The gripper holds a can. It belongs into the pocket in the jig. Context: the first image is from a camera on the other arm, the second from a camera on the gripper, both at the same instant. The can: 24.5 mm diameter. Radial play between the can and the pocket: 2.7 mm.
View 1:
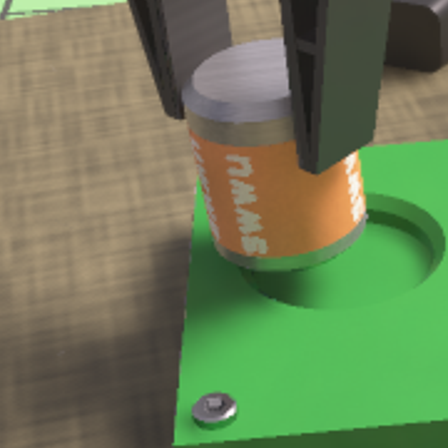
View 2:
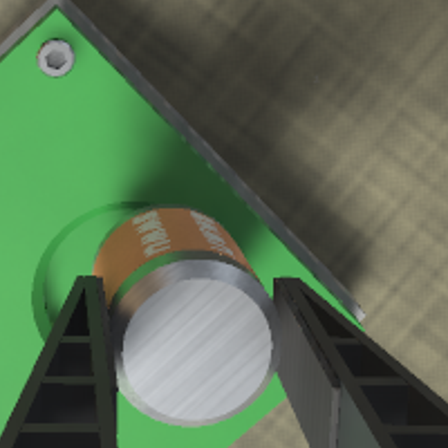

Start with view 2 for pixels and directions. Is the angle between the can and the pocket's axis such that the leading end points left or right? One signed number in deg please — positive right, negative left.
-3
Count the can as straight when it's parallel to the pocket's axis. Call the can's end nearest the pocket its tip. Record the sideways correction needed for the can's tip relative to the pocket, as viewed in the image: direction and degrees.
Right, 3°
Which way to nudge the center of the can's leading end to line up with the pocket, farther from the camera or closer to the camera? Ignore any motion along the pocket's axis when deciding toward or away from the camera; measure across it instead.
farther
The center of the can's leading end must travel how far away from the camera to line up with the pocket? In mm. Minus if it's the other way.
+4.6
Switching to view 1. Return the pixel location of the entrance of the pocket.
(341, 247)
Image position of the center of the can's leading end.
(291, 236)
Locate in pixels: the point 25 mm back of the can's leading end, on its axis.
(266, 97)
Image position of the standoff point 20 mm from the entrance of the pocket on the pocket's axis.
(330, 139)
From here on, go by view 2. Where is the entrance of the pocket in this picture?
(132, 297)
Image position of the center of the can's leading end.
(164, 271)
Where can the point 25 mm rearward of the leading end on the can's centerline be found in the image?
(191, 336)
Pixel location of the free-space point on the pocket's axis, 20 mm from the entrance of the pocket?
(143, 352)
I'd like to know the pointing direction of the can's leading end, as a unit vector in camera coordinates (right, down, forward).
[-0.05, -0.16, 0.98]
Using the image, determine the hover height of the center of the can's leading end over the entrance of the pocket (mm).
3.6 mm
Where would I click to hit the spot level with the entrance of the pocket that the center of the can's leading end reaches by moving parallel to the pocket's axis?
(162, 263)
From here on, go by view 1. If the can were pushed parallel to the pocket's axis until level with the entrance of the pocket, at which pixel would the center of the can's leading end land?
(294, 255)
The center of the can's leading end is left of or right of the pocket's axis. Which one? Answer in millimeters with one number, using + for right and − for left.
-7.7
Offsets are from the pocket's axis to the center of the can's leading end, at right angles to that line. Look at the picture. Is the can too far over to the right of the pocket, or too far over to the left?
left
